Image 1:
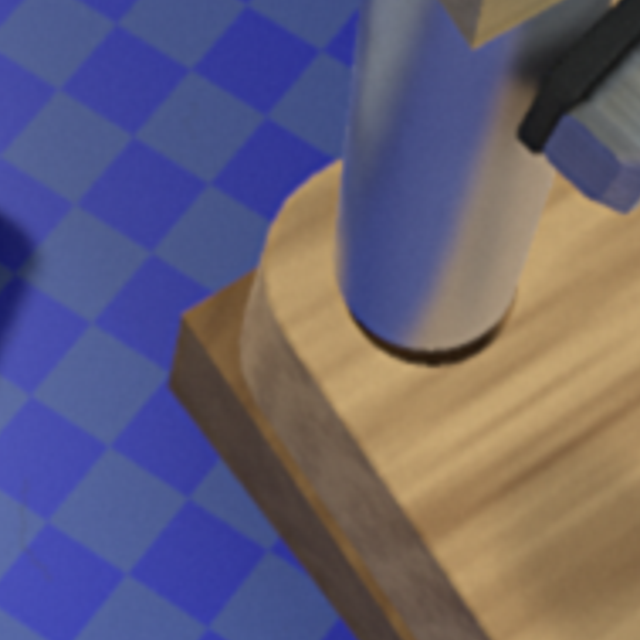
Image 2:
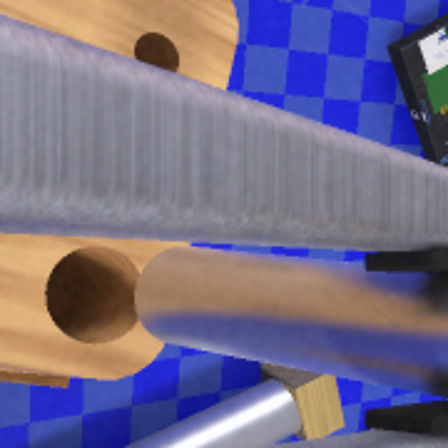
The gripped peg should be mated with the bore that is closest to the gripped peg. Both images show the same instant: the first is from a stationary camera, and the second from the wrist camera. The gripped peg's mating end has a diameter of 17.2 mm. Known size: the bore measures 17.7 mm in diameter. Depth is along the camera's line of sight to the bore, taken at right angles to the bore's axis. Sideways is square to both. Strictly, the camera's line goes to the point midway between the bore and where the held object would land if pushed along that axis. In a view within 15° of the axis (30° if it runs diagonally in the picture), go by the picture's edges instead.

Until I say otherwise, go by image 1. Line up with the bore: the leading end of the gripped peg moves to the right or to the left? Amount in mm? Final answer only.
Right, 1.0 mm
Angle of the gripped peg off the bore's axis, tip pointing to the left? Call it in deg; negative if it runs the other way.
-5
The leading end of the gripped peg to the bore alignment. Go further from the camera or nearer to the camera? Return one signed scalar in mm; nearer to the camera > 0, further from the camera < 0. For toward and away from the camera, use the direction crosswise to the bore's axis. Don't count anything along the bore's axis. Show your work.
Image 1: tip at (425, 265), bore at (429, 279)
Image 2: tip at (176, 294), bore at (97, 295)
Let g be the gap along the axis, d the offset away from image 1's camera, and s the offset to the right in image 1
s ≈ -1.0 mm
In image 1 it looks 0.9 mm out along the axis: 0.28 g + 0.96 d + 0.01 s = 0.9
In image 2 it looks 12.0 mm out along the axis: 0.46 g - 0.86 d - 0.21 s = 12.0
Solving: g = 17.7 mm, d = -4.2 mm
Final answer: -4.2
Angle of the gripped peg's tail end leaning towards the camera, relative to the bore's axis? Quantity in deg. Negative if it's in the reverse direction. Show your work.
If it were straight, the gripped peg would be seen about 16° from end-on
It's seen about 18° from end-on
Its tail end leans 18 - 16 = 2° further from the camera, so its tip points nearer to the camera
Final answer: -2
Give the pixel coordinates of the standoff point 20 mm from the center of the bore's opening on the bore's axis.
(459, 225)
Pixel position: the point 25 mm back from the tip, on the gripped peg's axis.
(445, 173)
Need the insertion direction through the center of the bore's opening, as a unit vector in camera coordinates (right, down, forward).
[-0.22, 0.12, 0.97]
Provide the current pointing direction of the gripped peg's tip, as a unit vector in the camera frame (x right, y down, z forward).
[-0.16, 0.18, 0.97]
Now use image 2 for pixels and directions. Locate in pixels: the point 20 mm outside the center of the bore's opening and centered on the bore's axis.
(160, 294)
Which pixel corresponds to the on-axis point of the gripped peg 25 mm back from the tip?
(266, 307)
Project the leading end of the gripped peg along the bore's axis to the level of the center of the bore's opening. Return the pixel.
(121, 294)
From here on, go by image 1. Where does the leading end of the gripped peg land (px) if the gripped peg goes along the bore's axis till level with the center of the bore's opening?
(401, 310)
